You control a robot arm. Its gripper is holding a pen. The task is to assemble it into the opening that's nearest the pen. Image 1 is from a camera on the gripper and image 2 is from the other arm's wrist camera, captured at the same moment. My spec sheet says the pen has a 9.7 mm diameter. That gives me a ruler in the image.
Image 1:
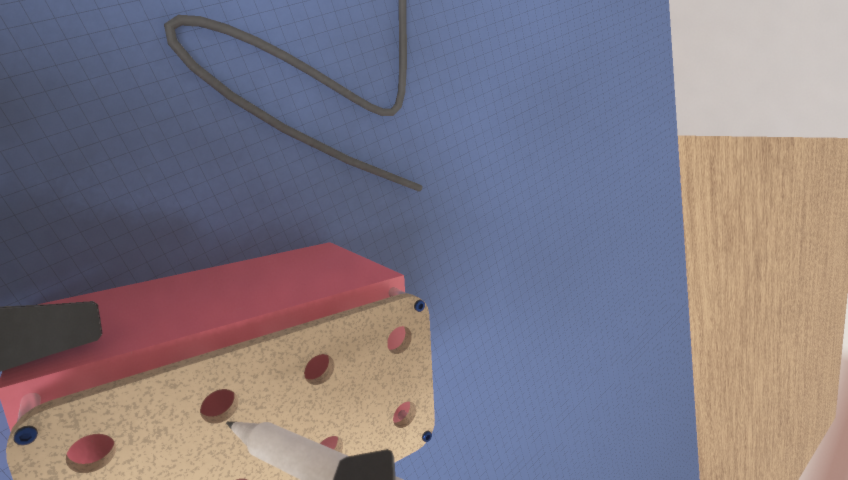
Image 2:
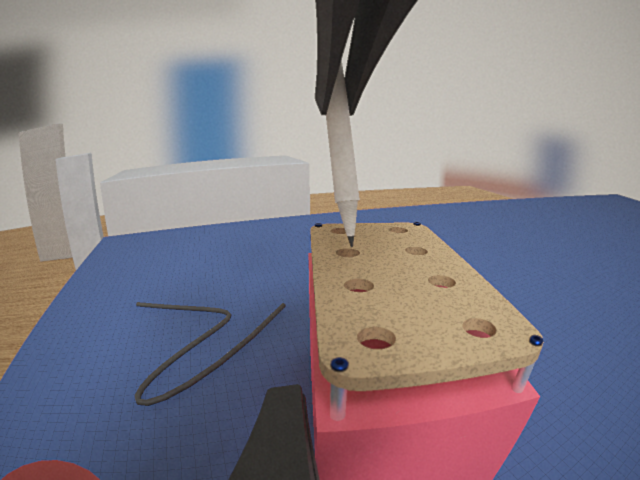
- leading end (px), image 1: x=227, y=422
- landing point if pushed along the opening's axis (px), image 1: x=214, y=398
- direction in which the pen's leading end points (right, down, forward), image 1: [-0.81, -0.03, 0.59]
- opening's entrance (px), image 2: x=359, y=285
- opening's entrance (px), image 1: x=219, y=406
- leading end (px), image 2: x=351, y=247
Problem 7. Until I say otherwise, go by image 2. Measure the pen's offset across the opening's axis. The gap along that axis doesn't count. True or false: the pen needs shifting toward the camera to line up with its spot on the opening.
False
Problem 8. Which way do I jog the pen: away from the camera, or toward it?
away
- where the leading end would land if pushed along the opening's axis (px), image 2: x=350, y=286
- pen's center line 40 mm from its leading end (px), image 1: x=311, y=461
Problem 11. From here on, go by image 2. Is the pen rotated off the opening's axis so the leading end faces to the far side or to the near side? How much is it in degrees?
near side, 18°
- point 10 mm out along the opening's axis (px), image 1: x=227, y=420
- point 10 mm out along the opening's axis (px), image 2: x=360, y=263
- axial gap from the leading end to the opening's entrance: 17.5 mm
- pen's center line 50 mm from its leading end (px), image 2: x=338, y=125
